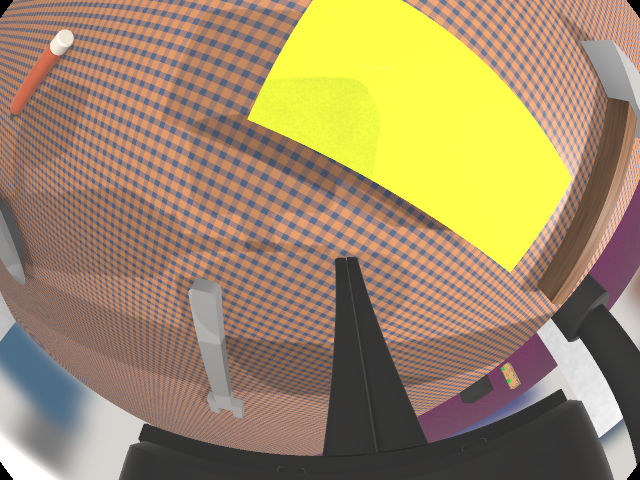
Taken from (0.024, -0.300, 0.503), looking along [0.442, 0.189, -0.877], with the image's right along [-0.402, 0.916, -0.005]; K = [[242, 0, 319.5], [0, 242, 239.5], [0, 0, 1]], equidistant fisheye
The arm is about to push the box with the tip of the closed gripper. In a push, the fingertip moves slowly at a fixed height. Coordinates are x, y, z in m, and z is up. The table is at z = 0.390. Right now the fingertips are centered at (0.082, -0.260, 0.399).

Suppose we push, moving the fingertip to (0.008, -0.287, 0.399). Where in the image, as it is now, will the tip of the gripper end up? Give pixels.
(365, 95)

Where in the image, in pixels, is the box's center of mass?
(439, 135)

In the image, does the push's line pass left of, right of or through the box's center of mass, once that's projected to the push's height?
Left of it

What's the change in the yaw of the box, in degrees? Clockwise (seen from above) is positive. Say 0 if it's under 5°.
27
